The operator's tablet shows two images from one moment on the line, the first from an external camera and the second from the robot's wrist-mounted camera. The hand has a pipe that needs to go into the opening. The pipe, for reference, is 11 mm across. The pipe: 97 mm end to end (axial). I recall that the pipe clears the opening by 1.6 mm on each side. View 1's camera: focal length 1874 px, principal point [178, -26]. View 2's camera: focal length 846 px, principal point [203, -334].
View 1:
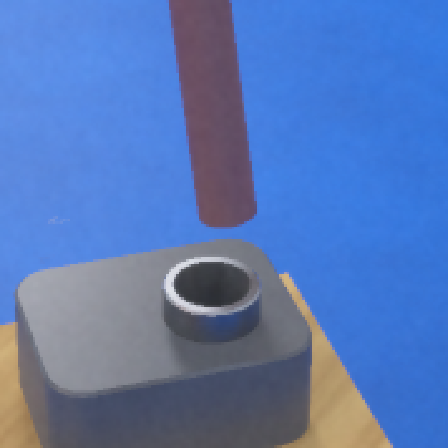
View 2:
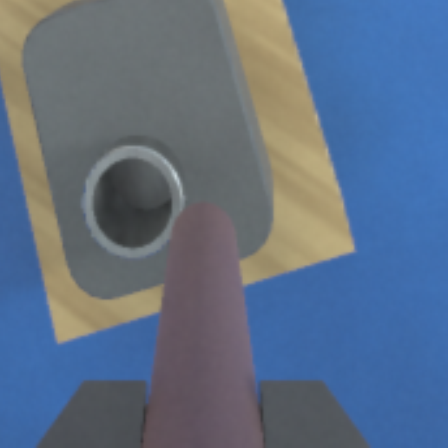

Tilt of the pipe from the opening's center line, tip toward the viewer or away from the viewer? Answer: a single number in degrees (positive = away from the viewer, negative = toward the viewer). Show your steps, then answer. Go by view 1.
If it were straight, the pipe would be seen about 57° from end-on
It's seen about 61° from end-on
Its back end leans 61 - 57 = 4° away from the viewer, so its tip points toward the viewer
So: -4
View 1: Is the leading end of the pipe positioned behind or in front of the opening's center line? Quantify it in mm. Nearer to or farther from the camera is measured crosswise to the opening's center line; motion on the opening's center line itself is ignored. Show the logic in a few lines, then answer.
View 1: tip at [227, 212], opening at [211, 283]
View 2: tip at [203, 240], opening at [132, 202]
Let g be the gap along the axis, d the offset away from view 1's camera, and s the offset to the right in view 1
s ≈ 2.8 mm
In view 1 it looks 13.0 mm out along the axis: 0.81 g + 0.58 d = 13.0
In view 2 it looks 13.1 mm across the axis (right is positive): 0.93 d + 0.38 s = 13.1
Solving: g = 6.8 mm, d = 12.9 mm
So: Behind, 12.9 mm
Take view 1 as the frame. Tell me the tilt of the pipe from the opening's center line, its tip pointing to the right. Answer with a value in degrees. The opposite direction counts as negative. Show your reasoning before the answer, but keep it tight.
Tip at [227, 212]
30 mm back along its center line: [208, 66]
If it were straight, that would be at [228, 71]
The difference has a component of 20.7 px to the left
At about 5.6 px/mm, that's 20.7 / 5.6 = 3.7 mm
Its back end leans asin(3.7 / 30) = 7° that way, so its tip points to the right
So: 7
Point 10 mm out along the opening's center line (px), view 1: [211, 237]
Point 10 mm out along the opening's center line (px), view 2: [123, 225]
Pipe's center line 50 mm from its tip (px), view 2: [203, 365]
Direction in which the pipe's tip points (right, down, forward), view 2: [0.00, 0.36, 0.93]
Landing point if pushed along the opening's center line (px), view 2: [205, 224]
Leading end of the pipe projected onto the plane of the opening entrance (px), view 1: [227, 243]
